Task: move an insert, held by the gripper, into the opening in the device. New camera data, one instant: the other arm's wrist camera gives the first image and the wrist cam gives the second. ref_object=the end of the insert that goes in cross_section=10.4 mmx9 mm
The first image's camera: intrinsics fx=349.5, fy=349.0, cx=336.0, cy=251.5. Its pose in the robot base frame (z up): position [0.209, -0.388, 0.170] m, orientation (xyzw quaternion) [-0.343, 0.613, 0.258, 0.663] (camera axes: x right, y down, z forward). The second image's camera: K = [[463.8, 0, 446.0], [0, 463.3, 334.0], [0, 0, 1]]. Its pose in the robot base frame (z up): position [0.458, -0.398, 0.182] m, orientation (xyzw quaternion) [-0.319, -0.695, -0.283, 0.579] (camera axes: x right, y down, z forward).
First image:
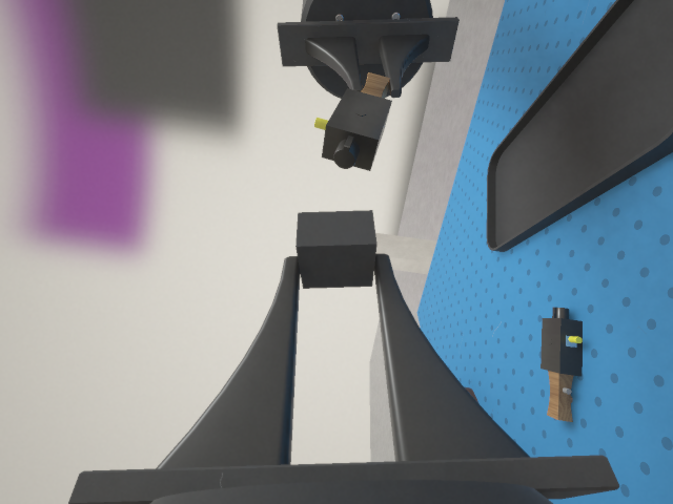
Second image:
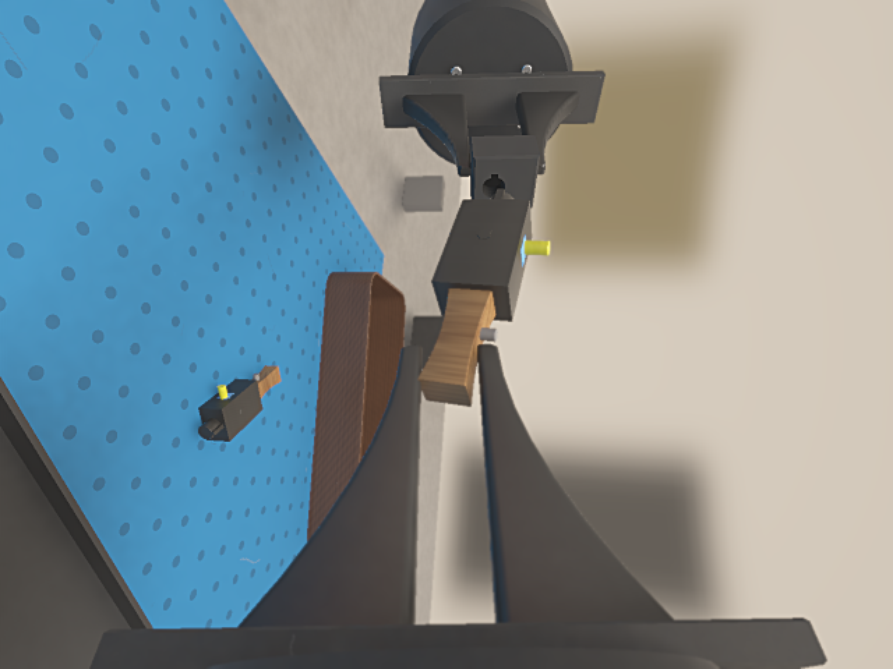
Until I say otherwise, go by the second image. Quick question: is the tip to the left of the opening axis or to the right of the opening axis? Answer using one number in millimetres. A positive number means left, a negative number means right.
-2.4
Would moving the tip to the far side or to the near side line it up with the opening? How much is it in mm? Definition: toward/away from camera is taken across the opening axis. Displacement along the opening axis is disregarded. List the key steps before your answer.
The second image: tip at (502, 202), opening at (493, 188)
The first image: tip at (344, 159), opening at (347, 234)
Let g be the gap along the axis, d the offset away from the second image's camera, and s the offset to the right in the second image
s ≈ 2.4 mm
In the second image it looks 5.3 mm out along the axis: 0.55 g + 0.84 d - 0.01 s = 5.3
In the first image it looks 29.5 mm out along the axis: 0.74 g - 0.65 d + 0.15 s = 29.5
Solving: g = 28.5 mm, d = -12.3 mm
Answer: far side, 12.3 mm
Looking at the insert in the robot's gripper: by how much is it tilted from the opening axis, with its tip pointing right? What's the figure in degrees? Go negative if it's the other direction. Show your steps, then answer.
Tip at (502, 202)
50 mm back along its center line: (468, 316)
If it were straight, that would be at (519, 312)
The difference has a component of 51.9 px left
At about 3.7 px/mm, that's 51.9 / 3.7 = 14.0 mm
Its back end leans asin(14.0 / 50) = 16° that way, so its tip points right
Answer: 16
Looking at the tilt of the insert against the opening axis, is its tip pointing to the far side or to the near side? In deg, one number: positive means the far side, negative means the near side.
-1
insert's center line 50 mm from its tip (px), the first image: (368, 105)
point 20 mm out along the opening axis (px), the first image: (345, 198)
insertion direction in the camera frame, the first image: [0.02, 0.78, -0.63]
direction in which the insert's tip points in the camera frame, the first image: [-0.25, 0.71, -0.66]
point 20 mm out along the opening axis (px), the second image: (497, 218)
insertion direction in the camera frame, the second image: [-0.01, -0.77, 0.64]
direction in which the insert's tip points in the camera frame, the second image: [0.26, -0.79, 0.56]
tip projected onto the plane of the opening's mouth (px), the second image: (495, 158)
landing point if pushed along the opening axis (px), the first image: (347, 210)
